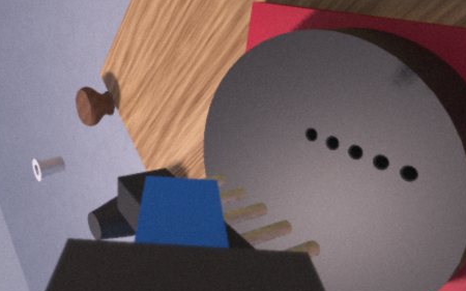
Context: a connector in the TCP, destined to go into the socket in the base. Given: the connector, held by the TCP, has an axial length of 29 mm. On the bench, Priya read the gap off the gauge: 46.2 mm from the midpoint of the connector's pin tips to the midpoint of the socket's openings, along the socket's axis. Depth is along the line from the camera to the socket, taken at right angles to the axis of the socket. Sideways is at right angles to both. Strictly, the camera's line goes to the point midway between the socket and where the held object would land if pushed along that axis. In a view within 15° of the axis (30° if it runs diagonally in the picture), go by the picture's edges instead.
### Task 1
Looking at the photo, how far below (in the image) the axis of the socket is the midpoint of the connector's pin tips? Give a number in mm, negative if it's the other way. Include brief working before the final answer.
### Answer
Leading end at (262, 208), socket at (355, 152)
Gap along the axis ≈ 46.2 mm
Pushed straight in, it lands at (362, 164)
Its miss has a component of 14.4 px down in the image
Scale that way ≈ 3.31 px/mm
Offset = 14.4 / 3.31 = 4.4 mm
Final answer: 4.4
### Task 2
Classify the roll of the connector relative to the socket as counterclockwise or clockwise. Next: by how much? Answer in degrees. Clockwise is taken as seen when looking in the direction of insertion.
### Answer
Counterclockwise, 1°
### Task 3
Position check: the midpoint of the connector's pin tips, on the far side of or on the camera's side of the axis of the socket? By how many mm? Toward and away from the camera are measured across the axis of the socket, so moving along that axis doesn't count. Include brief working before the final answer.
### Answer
Leading end at (262, 208), socket at (355, 152)
Gap along the axis ≈ 46.2 mm
Pushed straight in, it lands at (362, 164)
Its miss has a component of 0.7 px towards the camera
Scale that way ≈ 3.04 px/mm
Offset = 0.7 / 3.04 = 0.2 mm
Final answer: Camera's side, 0.2 mm
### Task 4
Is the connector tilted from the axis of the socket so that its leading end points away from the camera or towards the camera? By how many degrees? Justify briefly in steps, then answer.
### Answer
Leading end at (262, 208)
10 mm back along its center line: (229, 218)
If it were straight, that would be at (233, 221)
The difference has a component of 2.8 px away from the camera
At about 2.81 px/mm, that's 2.8 / 2.81 = 1.0 mm
Its back end leans asin(1.0 / 10) = 6° that way, so its leading end points towards the camera
Final answer: Towards, 6°
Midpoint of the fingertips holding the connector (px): (177, 226)
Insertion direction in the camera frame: [0.80, -0.22, 0.56]
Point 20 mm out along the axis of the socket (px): (317, 167)
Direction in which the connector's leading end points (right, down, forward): [0.88, -0.16, 0.45]
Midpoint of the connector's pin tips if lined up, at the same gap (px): (254, 192)
